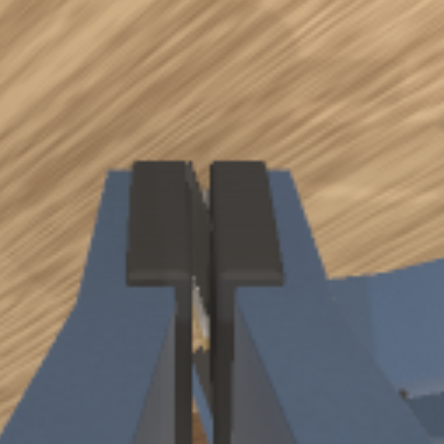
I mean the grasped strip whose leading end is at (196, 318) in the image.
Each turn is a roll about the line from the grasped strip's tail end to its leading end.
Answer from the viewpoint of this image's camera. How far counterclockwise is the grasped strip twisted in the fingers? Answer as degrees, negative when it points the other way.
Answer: 15.4
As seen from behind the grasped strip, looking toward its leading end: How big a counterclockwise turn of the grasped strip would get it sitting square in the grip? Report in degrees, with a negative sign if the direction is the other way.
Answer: -15.4
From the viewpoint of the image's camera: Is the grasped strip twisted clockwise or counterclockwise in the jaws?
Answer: Counterclockwise
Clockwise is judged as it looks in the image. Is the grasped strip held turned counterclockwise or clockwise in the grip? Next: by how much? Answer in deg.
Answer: 15.4° counterclockwise
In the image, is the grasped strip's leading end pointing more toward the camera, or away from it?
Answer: Away
